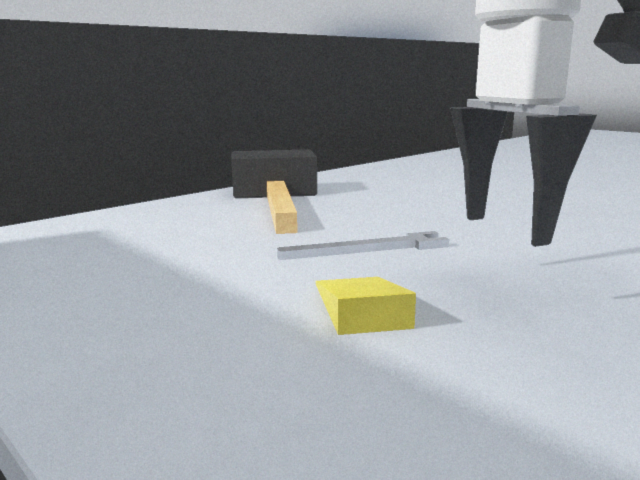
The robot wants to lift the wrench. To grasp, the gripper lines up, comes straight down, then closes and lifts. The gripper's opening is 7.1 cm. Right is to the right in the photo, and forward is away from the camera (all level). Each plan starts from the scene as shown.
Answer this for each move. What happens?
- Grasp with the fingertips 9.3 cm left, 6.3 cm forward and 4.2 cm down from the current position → A finger hits the wrench on the way in.
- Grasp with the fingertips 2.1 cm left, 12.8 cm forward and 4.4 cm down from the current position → It's held firmly, and lifts cleanly.
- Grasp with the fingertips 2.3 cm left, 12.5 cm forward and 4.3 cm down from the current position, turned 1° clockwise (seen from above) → It's held firmly, and lifts cleanly.
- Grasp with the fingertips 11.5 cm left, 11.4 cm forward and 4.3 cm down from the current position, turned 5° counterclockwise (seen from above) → It's held firmly, and lifts cleanly.
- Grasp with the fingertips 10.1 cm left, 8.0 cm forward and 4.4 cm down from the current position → It's held firmly, and lifts cleanly.
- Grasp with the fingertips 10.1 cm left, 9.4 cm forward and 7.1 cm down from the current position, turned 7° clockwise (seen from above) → A finger hits the table on the way in.
